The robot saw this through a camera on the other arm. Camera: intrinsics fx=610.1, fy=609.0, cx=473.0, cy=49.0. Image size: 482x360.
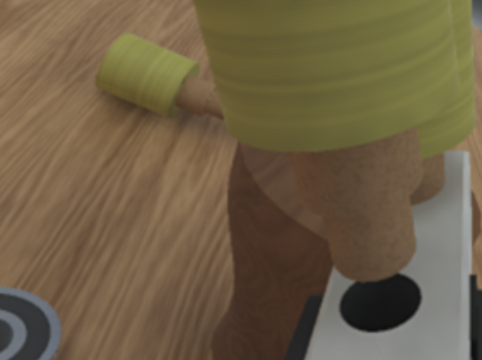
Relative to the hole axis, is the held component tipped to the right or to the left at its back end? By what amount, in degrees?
3° left

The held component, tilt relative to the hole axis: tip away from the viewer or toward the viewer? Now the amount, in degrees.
1° toward

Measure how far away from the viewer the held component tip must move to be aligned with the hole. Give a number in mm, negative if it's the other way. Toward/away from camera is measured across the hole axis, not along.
0
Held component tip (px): [375, 253]
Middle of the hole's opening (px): [380, 300]
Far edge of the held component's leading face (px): [373, 230]
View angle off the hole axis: 48°
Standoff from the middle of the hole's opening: 10 mm
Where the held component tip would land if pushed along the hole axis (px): [380, 300]
